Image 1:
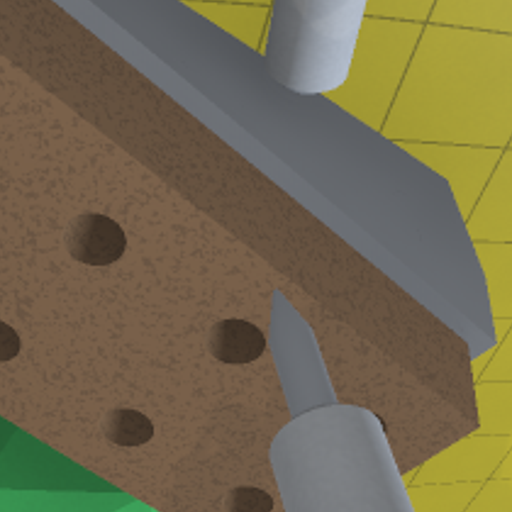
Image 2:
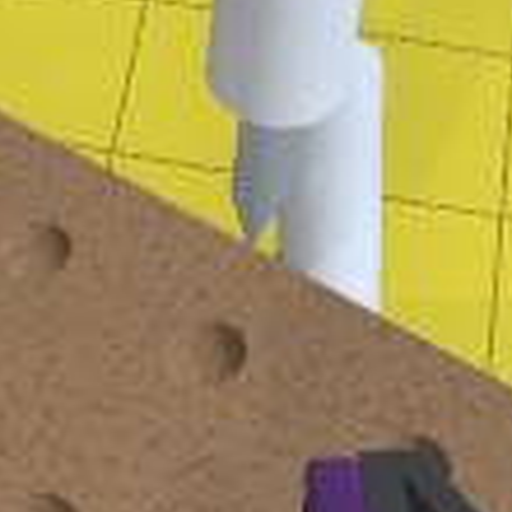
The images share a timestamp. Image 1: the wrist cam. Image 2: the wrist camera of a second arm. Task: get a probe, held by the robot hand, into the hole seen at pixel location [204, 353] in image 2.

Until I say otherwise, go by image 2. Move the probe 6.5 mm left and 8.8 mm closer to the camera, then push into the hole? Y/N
No. Tilt the probe's rear end 14.0° left and 6.4° farther from the camera, pivoting on its leading end. Then make that move, and slide it straight in.
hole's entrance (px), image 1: x=234, y=342
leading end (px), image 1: x=276, y=291
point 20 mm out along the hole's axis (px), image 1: x=223, y=468
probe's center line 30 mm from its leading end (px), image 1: x=347, y=506
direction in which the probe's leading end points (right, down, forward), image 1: [-0.30, -0.70, 0.64]
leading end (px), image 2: x=250, y=243
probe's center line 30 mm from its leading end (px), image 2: x=285, y=7
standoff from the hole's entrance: 2.2 mm
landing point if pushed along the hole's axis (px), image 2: x=254, y=259
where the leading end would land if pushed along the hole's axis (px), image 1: x=276, y=279
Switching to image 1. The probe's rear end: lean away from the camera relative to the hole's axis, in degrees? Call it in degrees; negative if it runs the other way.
+2.9
